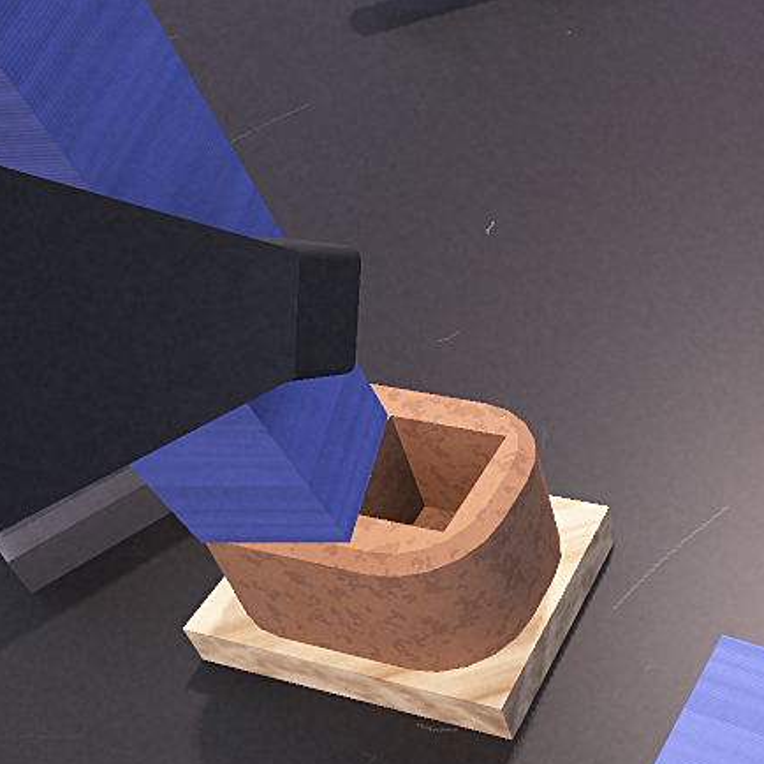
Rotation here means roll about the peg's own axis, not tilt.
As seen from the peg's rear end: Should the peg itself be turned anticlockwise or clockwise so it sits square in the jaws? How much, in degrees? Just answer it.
Clockwise, 12.9°
